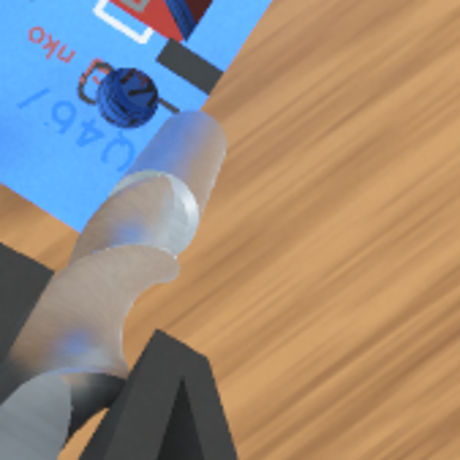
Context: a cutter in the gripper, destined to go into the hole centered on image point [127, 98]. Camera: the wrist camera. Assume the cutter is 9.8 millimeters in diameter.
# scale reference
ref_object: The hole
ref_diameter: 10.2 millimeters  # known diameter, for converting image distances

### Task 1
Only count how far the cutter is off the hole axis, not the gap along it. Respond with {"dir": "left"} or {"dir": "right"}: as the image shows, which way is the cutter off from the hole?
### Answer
{"dir": "right"}

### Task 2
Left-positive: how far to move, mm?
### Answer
13.3 mm

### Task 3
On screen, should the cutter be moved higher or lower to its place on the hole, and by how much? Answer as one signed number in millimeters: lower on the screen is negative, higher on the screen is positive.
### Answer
+2.5 mm

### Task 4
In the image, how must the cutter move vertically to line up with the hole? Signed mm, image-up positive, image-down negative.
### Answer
+2.5 mm
